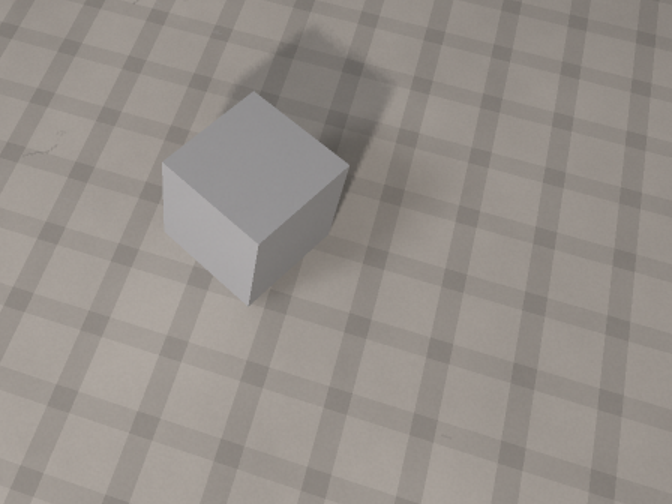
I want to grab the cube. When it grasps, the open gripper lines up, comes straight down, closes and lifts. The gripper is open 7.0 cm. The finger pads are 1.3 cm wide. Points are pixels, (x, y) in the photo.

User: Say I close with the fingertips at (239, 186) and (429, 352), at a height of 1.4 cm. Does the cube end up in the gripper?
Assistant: No.
